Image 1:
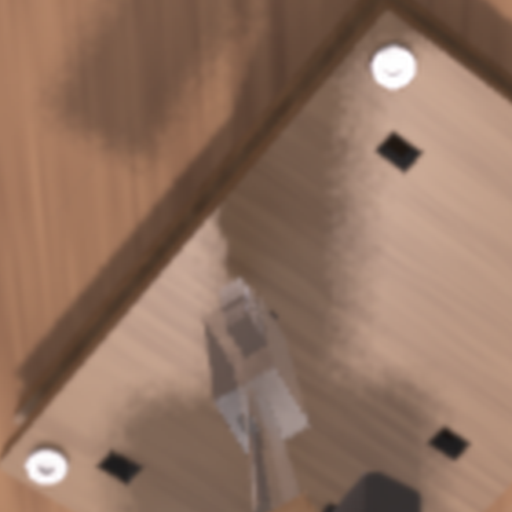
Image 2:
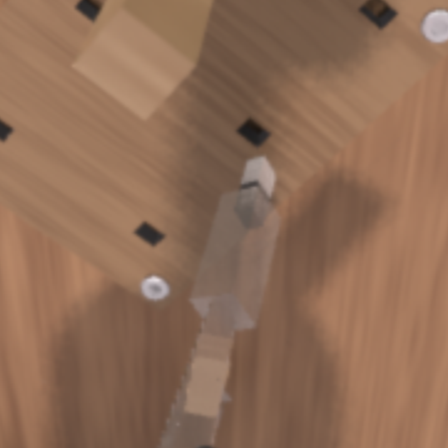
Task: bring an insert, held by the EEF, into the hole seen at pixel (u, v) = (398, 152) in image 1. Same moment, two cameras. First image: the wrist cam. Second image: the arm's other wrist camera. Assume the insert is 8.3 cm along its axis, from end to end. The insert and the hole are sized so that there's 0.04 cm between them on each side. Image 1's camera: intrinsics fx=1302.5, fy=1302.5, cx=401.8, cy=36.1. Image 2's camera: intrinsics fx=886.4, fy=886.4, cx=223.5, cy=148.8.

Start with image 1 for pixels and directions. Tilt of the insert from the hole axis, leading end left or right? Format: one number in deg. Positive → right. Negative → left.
-7
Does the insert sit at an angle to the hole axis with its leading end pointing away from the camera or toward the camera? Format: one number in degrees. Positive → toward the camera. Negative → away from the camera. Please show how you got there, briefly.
If it were straight, the insert would be seen about 31° from end-on
It's seen about 22° from end-on
Its rear end leans 31 - 22 = 9° toward the camera, so its leading end points away from the camera
=> -9
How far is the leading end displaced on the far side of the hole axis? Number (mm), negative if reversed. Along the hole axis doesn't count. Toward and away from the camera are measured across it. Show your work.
Image 1: leading end at [238, 296], hole at [398, 152]
Image 2: leading end at [262, 165], hole at [149, 234]
Let g be the gap along the axis, d the offset away from image 1's camera, and s the offset to the right in image 1
s ≈ -23.3 mm
In image 1 it looks 16.1 mm out along the axis: 0.43 g + 0.89 d + 0.13 s = 16.1
In image 2 it looks -17.7 mm out along the axis: 0.62 g - 0.76 d + 0.2 s = -17.7
Solving: g = 3.3 mm, d = 19.9 mm
=> +19.9
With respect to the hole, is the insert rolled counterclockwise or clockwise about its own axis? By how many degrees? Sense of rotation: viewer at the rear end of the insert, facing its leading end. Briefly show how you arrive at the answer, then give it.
Across its leading end, its midline runs from [228, 301] to [247, 290]
Matched to the hole, that would run from [231, 304] to [244, 287]
So it's rolled about 24° clockwise
=> 24 deg clockwise
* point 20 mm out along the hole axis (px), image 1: [410, 219]
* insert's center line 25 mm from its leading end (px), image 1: [253, 372]
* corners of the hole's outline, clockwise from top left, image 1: [392, 129], [424, 152], [405, 174], [373, 151]
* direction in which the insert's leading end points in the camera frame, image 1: [-0.20, -0.18, 0.96]
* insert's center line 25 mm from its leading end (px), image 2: [236, 262]
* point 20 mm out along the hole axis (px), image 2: [132, 298]
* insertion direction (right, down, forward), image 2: [0.09, -0.53, 0.85]
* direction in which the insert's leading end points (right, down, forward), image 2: [0.21, -0.64, 0.74]
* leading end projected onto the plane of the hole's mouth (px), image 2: [263, 156]
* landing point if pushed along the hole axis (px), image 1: [239, 284]
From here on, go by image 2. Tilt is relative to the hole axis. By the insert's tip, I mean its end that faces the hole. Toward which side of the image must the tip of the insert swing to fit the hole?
Left
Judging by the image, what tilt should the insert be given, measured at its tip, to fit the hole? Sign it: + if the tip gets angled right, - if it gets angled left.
-6°
